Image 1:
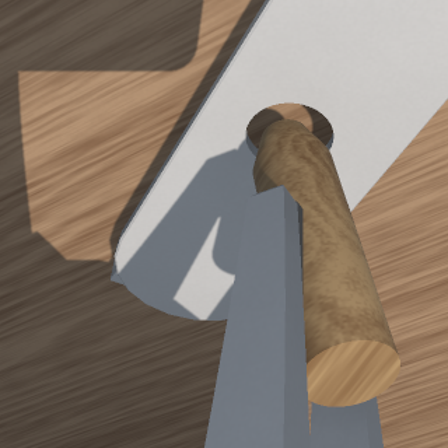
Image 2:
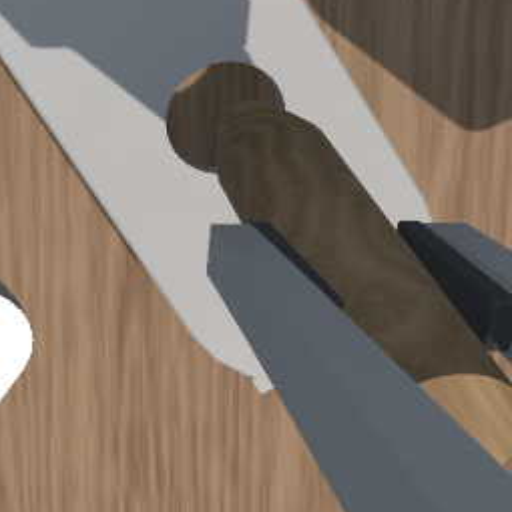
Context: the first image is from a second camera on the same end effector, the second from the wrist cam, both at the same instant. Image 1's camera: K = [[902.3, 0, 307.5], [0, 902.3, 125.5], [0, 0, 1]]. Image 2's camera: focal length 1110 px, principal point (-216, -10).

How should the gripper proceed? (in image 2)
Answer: Tilt the held peg's tail end 11.4° toward the top of the picture, pivoting on its tip. Shift the held peg 2.2 mm to the left. Then push it straight in.
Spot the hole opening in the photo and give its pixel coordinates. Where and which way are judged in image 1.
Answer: (289, 136)
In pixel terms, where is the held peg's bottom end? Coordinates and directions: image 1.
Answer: (284, 138)
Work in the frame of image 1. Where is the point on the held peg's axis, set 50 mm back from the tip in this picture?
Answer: (349, 370)
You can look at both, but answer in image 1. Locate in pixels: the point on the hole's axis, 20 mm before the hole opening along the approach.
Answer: (287, 219)
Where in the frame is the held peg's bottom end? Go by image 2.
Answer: (250, 127)
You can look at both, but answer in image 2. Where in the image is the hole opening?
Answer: (225, 118)
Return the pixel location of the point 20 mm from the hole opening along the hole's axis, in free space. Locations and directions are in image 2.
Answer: (291, 179)
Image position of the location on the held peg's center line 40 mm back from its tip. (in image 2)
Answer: (392, 347)
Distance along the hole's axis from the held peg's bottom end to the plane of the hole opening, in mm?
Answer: 2.8 mm
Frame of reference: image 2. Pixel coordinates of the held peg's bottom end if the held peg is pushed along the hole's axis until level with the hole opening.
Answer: (242, 120)
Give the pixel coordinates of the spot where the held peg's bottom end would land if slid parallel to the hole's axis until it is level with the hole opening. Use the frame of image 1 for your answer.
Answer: (285, 128)
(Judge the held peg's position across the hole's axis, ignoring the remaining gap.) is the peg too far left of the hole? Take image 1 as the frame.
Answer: yes
